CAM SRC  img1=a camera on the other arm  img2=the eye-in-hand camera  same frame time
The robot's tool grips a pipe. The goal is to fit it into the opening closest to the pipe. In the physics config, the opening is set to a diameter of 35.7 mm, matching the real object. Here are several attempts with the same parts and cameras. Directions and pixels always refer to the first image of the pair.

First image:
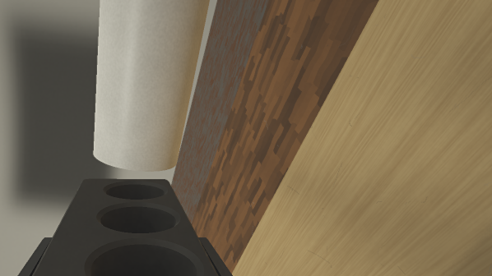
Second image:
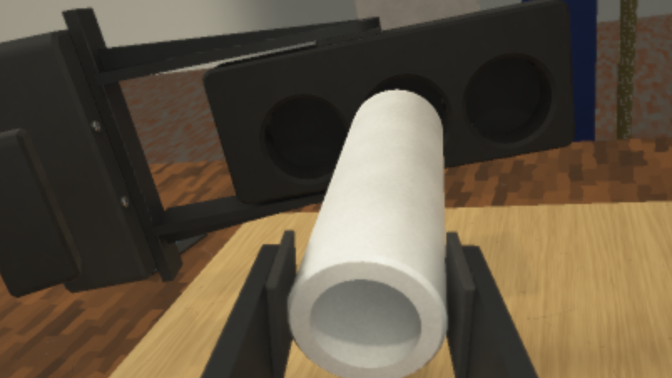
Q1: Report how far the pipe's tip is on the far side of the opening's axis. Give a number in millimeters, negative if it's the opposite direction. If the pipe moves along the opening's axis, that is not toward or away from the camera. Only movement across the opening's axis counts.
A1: -5

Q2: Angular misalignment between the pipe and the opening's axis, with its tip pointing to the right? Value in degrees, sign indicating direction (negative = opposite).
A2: -6

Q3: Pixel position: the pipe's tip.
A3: (135, 156)

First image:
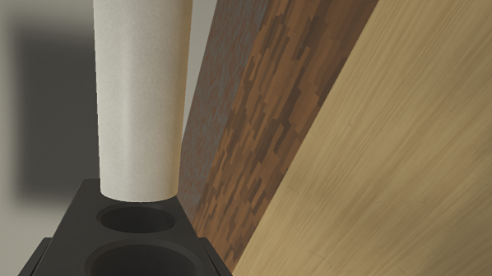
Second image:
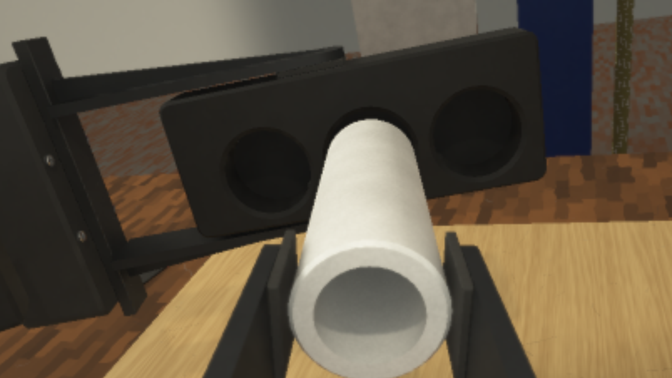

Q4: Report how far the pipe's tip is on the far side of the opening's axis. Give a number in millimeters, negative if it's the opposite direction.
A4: 0

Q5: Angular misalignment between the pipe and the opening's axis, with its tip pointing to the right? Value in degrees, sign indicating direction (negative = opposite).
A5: 0

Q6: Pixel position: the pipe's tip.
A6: (138, 189)

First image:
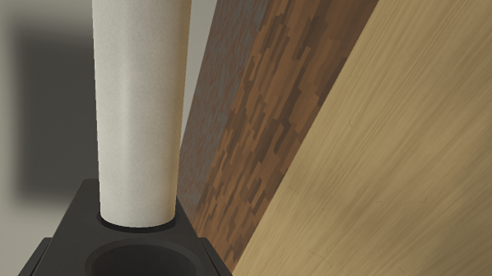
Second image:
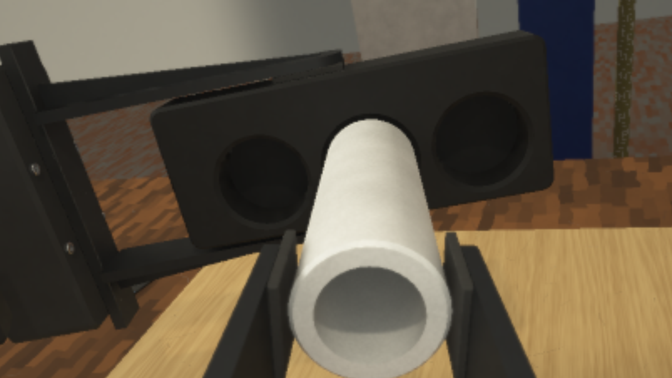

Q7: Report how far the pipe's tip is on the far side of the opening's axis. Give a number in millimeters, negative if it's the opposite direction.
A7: 0

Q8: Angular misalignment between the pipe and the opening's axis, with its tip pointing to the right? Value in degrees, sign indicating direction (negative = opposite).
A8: 0

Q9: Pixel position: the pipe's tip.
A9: (137, 212)

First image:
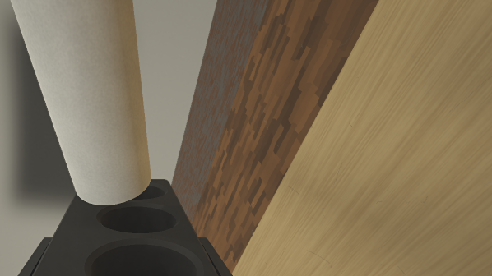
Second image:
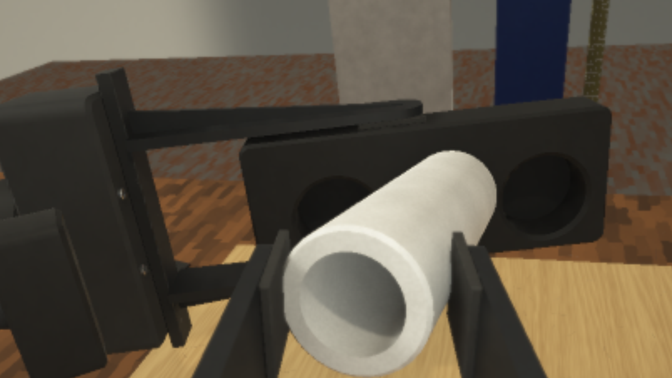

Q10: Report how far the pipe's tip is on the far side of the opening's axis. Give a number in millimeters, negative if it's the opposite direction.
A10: 2

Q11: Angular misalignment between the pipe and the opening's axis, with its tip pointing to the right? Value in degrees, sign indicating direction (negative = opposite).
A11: 9

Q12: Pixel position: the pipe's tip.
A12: (112, 180)

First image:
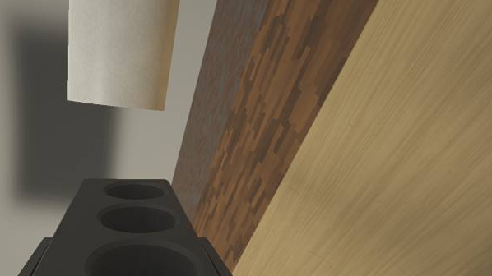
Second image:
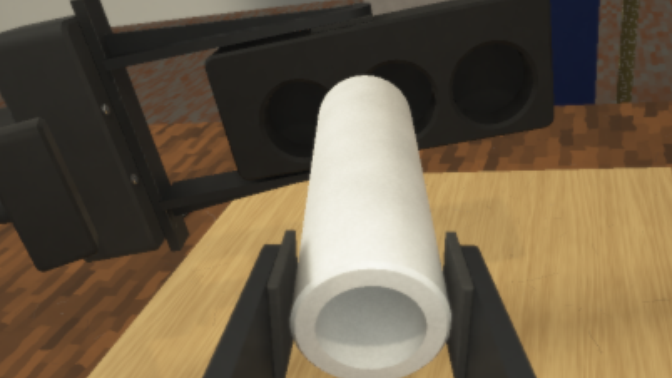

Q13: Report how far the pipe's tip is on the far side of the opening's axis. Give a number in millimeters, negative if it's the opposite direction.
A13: -12

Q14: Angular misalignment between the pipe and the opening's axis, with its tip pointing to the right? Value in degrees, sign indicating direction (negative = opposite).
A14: -6

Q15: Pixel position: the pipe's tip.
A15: (116, 105)
